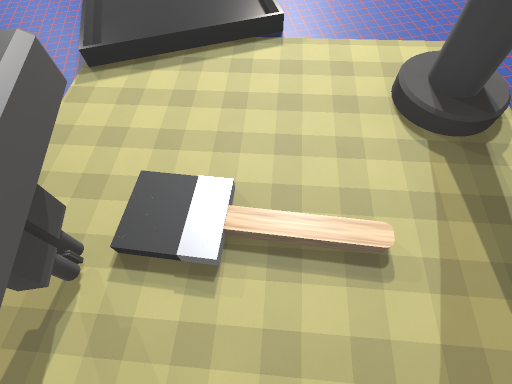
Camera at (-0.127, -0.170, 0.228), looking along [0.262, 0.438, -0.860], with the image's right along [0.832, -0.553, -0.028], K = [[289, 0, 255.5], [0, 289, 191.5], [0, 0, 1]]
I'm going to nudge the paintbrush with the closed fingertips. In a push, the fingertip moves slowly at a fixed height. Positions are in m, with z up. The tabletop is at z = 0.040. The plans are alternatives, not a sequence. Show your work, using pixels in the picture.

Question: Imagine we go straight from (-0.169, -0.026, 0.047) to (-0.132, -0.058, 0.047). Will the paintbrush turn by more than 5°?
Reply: Center of mass: (222, 219)
Path: (103, 206) to (168, 214)
Looking along the push, its line passes 0.001 m right of the center of mass.
That leaves almost no lever to turn it.
Answer: No

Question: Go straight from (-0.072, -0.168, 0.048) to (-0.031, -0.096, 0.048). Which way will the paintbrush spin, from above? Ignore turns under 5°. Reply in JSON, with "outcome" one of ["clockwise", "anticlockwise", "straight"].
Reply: Center of mass: (222, 219)
Path: (339, 299) to (316, 181)
Looking along the push, its line passes 0.070 m right of the center of mass.
Pushing on the right turns it counterclockwise.
Answer: {"outcome": "anticlockwise"}
